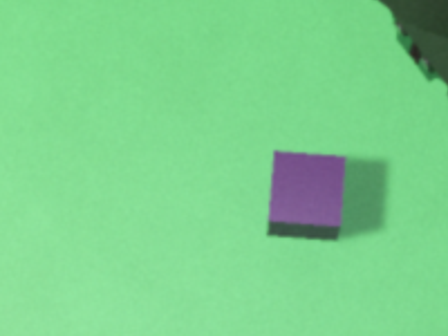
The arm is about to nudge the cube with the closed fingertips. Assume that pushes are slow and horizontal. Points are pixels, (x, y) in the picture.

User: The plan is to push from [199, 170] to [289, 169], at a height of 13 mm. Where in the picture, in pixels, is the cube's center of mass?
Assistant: [305, 196]

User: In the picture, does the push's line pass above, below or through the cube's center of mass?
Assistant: Above it

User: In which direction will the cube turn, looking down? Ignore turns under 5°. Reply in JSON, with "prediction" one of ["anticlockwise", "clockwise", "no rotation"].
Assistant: {"prediction": "clockwise"}
